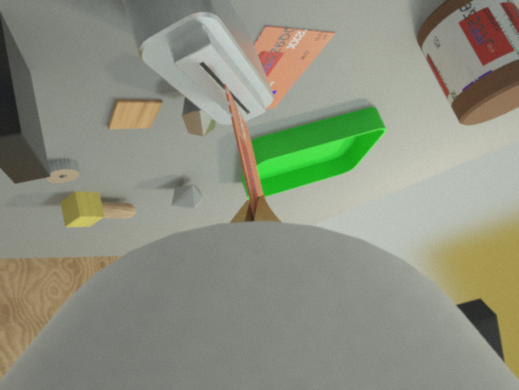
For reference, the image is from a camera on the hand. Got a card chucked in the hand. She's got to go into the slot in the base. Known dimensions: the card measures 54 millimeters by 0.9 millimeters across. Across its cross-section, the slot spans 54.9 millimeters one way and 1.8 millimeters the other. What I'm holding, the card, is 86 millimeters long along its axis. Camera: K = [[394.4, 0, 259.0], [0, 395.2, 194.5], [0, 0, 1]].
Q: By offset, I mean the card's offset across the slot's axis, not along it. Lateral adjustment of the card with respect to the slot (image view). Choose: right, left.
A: Left
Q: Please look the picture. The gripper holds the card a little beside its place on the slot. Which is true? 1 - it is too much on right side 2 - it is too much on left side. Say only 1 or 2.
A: 1
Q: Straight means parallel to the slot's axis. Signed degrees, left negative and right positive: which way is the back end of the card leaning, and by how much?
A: -6°
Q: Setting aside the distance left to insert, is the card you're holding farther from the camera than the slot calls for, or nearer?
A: Farther
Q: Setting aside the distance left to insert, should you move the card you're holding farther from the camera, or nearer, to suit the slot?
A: Nearer
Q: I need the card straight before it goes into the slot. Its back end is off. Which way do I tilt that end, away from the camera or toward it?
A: Toward the camera.
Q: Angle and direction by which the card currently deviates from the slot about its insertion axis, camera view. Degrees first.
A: 10° clockwise
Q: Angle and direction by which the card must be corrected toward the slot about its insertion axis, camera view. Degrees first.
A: 10° counterclockwise
